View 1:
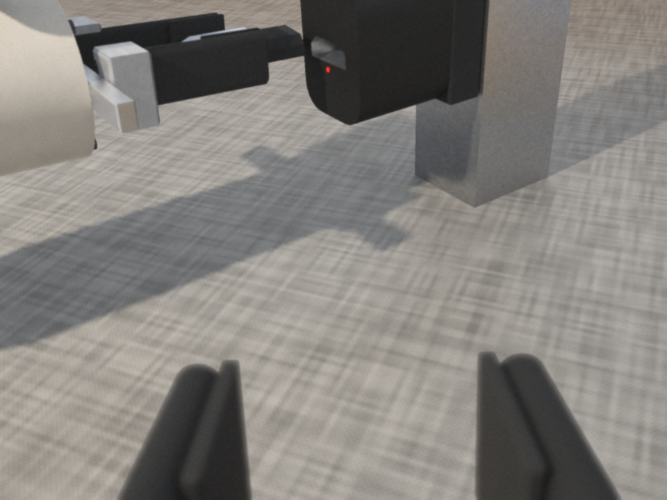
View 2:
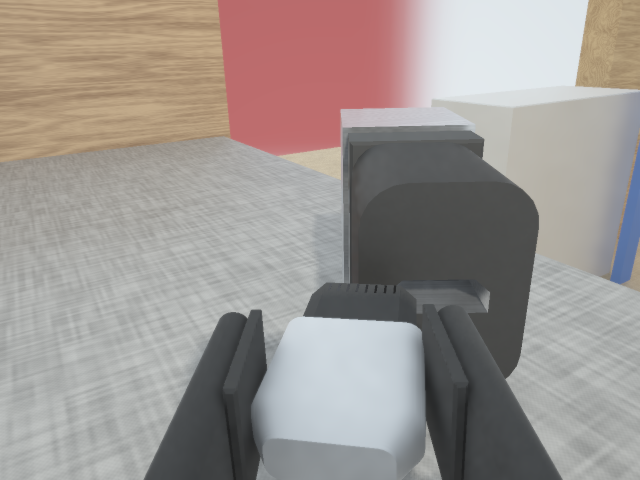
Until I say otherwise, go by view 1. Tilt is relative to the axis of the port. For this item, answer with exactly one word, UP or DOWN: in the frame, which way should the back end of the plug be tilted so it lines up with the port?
DOWN
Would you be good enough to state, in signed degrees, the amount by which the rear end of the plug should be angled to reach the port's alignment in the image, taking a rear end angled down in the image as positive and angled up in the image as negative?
+2.6°
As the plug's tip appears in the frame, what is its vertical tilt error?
Tip tilted down
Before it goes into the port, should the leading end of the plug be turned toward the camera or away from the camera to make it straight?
away
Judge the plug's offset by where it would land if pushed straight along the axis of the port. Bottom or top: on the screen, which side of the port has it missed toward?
top
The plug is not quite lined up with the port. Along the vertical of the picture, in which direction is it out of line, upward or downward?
Upward
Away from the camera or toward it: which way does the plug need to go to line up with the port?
toward
